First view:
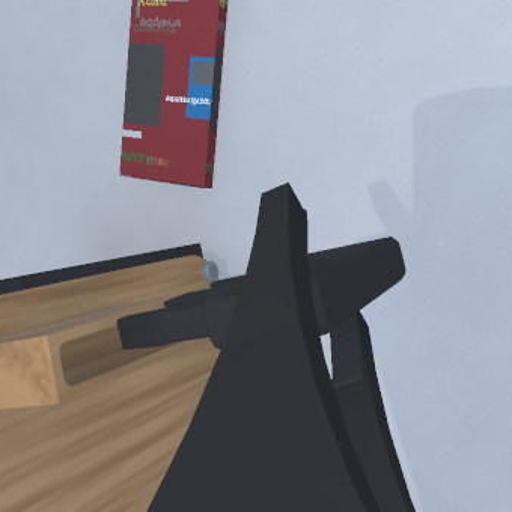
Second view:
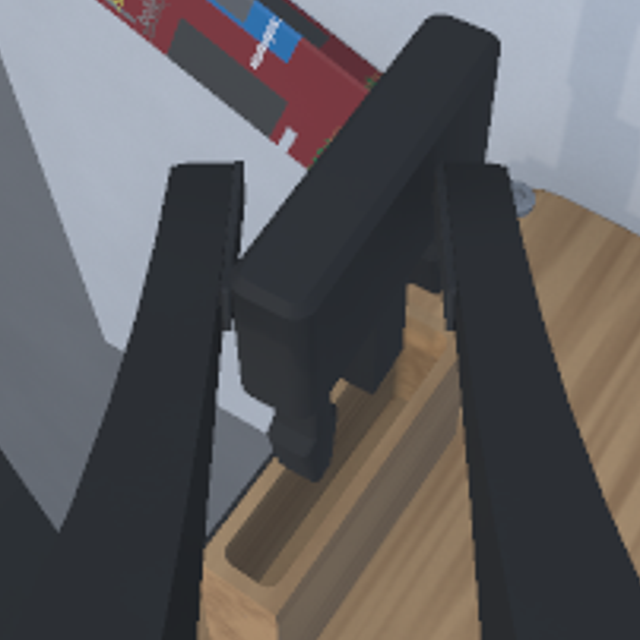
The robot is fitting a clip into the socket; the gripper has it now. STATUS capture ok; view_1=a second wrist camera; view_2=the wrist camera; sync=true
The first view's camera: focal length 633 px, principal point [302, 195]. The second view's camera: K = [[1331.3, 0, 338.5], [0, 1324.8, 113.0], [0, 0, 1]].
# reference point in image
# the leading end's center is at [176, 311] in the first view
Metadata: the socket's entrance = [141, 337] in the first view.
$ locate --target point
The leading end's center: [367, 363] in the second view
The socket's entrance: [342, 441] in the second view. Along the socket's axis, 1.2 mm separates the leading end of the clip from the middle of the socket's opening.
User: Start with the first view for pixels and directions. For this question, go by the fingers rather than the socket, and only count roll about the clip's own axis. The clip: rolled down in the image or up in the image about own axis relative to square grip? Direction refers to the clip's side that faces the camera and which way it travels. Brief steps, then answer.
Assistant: Across its leading end, its midline runs from [173, 297] to [179, 324]
Square in the fingers, that would run from [169, 301] to [183, 321]
So it's rolled about 31° up in the image
=> up
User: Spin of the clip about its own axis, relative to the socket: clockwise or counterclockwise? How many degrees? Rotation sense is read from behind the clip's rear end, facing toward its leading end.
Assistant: counterclockwise, 3°
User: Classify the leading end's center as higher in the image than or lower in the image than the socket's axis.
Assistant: higher
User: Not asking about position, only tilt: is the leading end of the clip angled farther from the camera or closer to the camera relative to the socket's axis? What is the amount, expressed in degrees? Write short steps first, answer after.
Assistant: Leading end at [176, 311]
30 mm back along its center line: [317, 286]
If it were straight, that would be at [318, 287]
The difference has a component of 0.6 px closer to the camera
At about 2.7 px/mm, that's 0.6 / 2.7 = 0.2 mm
Its rear end leans asin(0.2 / 30) = 0° that way
=> 0°
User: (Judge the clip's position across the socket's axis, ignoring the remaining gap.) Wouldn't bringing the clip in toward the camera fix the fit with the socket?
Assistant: Yes
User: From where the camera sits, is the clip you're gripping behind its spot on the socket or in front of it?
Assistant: Behind
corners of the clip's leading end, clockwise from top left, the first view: [115, 319], [218, 279], [224, 304], [123, 350]
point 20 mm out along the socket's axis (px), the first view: [236, 323]
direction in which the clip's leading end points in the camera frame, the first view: [-0.87, 0.22, 0.45]
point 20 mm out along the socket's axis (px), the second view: [345, 348]
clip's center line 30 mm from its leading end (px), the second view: [373, 206]
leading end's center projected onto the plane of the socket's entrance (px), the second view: [367, 369]
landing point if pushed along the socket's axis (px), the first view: [171, 312]
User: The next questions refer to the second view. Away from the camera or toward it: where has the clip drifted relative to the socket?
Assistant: Away from it
